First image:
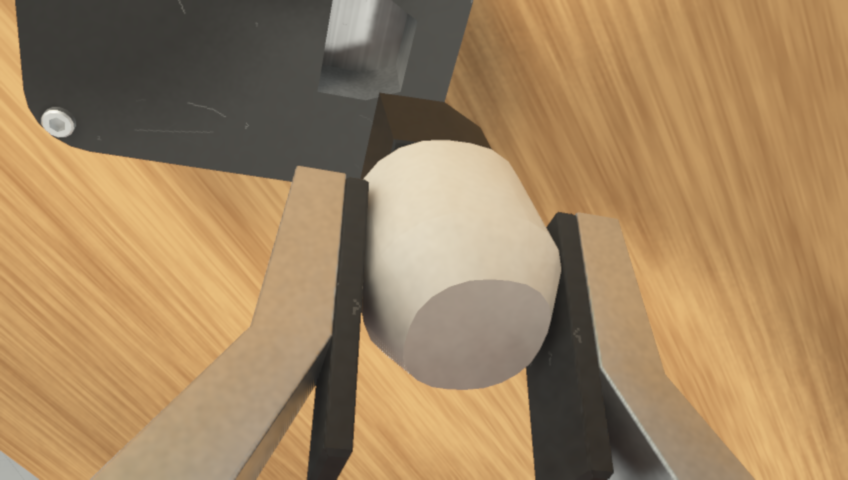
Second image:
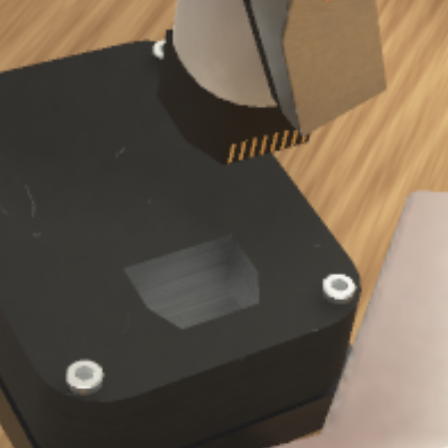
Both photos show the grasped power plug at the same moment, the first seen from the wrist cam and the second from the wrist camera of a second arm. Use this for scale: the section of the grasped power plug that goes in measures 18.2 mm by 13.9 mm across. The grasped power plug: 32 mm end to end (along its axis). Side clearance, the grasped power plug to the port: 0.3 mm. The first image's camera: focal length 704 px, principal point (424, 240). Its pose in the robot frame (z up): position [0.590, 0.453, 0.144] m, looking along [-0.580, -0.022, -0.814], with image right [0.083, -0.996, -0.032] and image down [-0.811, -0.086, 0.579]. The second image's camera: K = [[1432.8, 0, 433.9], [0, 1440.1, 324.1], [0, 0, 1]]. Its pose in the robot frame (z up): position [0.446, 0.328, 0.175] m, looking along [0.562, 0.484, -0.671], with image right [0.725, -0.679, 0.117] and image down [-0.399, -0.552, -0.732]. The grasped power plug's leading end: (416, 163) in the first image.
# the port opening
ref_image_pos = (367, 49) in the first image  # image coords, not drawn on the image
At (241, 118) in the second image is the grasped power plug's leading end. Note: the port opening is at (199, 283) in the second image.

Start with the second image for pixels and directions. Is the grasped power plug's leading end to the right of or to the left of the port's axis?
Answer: Right

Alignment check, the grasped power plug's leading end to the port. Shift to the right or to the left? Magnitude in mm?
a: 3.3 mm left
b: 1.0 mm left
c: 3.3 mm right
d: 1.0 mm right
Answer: a

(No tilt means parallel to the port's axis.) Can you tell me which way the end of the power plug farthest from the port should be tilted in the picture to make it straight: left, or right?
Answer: Left

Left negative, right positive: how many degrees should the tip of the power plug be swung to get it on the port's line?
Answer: 3°

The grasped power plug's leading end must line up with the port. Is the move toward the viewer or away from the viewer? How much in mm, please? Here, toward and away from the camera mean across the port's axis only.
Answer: 3.7 mm away

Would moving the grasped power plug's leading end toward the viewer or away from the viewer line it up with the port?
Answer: Away

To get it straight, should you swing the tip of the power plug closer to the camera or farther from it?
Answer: closer

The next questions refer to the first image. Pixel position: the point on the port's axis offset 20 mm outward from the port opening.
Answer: (372, 101)

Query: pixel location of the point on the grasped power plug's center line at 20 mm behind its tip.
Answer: (449, 258)

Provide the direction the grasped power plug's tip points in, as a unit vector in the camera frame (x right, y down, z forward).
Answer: [-0.19, -0.60, 0.78]

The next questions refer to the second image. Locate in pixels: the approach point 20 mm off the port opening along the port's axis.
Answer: (209, 190)

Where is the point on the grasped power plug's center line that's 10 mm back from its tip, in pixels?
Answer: (253, 63)

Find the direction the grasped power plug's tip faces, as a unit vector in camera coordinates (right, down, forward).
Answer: [-0.25, 0.59, 0.77]

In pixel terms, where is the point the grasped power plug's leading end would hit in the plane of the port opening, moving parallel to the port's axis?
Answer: (219, 303)

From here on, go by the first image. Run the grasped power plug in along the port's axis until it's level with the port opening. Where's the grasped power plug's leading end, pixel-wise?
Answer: (396, 50)

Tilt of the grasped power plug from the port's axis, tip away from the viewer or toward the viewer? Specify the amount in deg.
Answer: 1 degree toward

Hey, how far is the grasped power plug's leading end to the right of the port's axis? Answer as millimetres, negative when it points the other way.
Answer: 4.9

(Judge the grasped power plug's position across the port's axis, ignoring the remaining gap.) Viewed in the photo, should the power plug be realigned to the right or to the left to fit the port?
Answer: Left
